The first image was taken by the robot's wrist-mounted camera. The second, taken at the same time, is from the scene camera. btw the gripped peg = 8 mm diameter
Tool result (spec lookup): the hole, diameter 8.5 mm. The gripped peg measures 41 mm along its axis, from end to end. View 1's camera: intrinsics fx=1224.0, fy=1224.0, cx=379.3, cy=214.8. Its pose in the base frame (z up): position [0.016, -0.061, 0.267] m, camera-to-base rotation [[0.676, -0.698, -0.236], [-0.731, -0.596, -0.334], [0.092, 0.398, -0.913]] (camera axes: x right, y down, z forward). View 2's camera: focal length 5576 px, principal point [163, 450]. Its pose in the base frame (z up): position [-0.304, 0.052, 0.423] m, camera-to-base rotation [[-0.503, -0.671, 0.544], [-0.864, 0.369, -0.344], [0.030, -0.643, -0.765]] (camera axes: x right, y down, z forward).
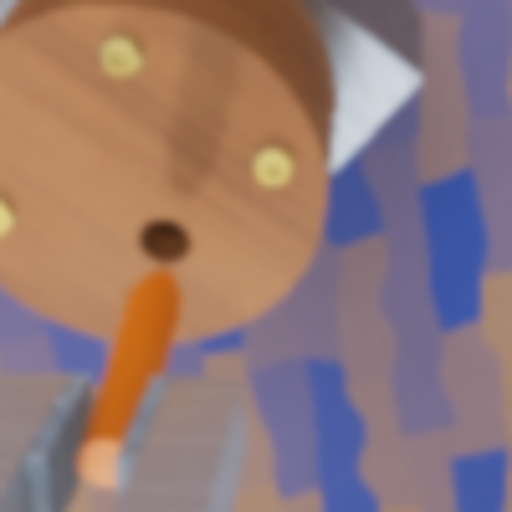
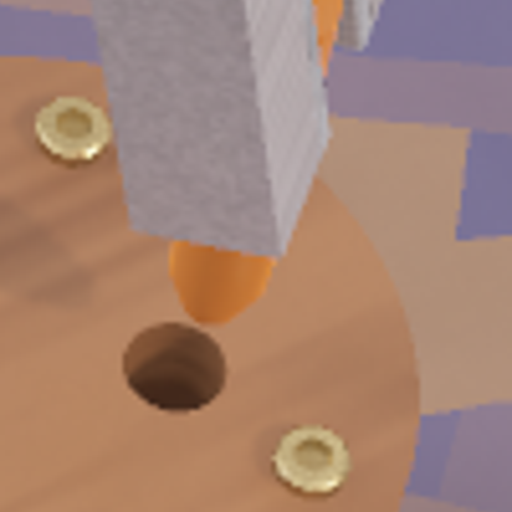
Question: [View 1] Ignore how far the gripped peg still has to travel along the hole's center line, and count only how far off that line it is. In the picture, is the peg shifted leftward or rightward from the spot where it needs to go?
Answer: It's shifted rightward.
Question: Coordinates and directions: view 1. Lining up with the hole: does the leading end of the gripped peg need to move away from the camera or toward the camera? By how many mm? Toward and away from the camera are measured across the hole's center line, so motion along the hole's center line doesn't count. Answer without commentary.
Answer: Toward, 1.1 mm
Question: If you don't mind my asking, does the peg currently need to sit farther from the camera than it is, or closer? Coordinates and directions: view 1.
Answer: closer
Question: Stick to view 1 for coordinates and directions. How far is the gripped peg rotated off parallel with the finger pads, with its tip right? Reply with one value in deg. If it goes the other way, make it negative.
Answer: 0
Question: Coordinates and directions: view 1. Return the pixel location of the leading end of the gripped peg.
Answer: [161, 281]
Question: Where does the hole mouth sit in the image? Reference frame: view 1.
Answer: [165, 241]
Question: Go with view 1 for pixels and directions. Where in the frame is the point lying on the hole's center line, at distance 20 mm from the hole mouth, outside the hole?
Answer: [142, 314]
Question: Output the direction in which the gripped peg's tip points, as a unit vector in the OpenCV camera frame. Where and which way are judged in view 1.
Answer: [0.02, -0.52, 0.85]
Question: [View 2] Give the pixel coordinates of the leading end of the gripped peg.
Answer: [210, 301]
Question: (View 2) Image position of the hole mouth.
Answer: [174, 367]
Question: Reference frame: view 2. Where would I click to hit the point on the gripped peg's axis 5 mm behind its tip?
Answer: [219, 266]
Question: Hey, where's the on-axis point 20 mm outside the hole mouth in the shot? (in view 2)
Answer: [207, 228]
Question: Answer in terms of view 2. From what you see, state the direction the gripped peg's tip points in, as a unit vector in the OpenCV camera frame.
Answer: [-0.13, 0.52, 0.84]
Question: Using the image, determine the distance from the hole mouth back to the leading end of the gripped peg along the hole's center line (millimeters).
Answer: 9.2 mm
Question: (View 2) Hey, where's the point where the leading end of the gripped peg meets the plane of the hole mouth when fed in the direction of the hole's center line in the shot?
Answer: [195, 364]
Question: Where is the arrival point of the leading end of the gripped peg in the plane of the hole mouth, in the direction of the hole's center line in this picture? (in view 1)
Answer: [171, 249]
